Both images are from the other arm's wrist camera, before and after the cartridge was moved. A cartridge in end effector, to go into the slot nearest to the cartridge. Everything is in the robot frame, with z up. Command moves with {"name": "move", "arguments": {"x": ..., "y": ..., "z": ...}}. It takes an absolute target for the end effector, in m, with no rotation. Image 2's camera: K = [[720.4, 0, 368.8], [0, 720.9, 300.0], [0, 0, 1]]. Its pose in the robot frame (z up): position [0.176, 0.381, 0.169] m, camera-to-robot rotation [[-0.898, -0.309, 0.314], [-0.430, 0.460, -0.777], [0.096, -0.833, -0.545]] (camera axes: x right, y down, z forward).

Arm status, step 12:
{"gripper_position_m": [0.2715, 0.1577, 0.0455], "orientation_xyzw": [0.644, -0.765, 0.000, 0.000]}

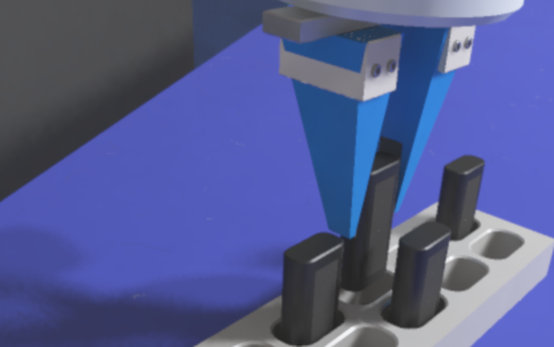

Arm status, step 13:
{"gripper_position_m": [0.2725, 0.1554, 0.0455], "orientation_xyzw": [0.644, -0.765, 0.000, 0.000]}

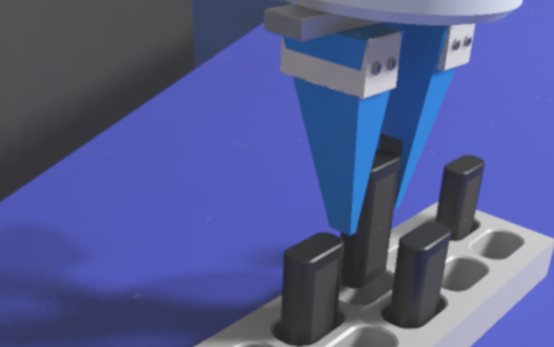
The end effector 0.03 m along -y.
{"name": "move", "arguments": {"x": 0.2725, "y": 0.1254, "z": 0.0455}}

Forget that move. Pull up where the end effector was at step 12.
[0.2715, 0.1577, 0.0455]
